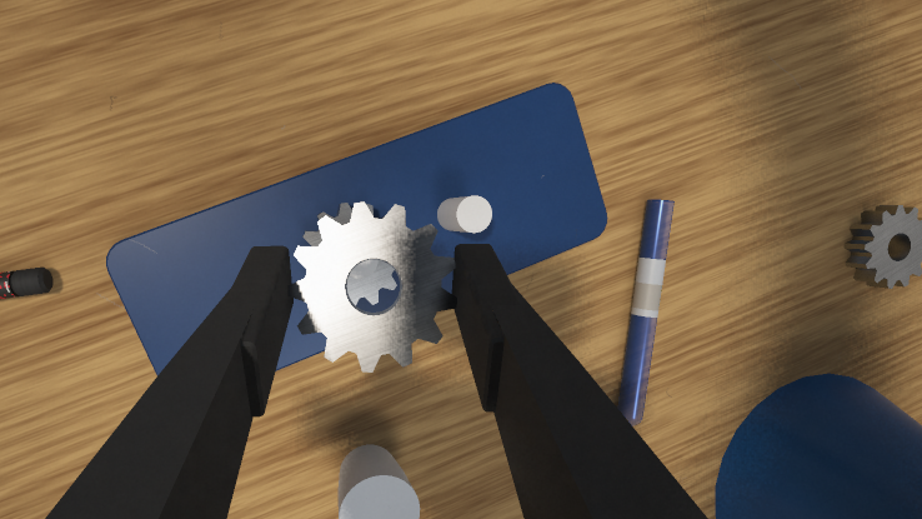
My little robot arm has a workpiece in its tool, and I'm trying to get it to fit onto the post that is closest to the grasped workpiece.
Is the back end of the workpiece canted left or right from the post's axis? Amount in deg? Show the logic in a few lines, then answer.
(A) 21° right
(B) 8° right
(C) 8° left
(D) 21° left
Leading end at (373, 285)
10 mm back along its center line: (373, 287)
If it were straight, that would be at (380, 292)
The difference has a component of 6.9 px left
At about 4.81 px/mm, that's 6.9 / 4.81 = 1.4 mm
Its back end leans asin(1.4 / 10) = 8° that way, so its leading end points right
So: C

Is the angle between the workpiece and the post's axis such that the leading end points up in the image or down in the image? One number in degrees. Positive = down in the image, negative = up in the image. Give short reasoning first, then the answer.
Leading end at (373, 285)
10 mm back along its center line: (373, 287)
If it were straight, that would be at (380, 292)
The difference has a component of 5.5 px up in the image
At about 4.83 px/mm, that's 5.5 / 4.83 = 1.1 mm
Its back end leans asin(1.1 / 10) = 6° that way, so its leading end points down in the image
So: 6

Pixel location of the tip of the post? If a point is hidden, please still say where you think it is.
(359, 259)

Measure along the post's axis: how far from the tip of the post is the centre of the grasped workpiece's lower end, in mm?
Can't tell exactly from nearly end-on: about 30 to 47 mm. A look from the side would help.

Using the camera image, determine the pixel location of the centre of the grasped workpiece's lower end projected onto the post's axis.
(382, 275)

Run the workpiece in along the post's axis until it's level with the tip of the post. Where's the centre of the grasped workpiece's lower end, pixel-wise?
(353, 267)
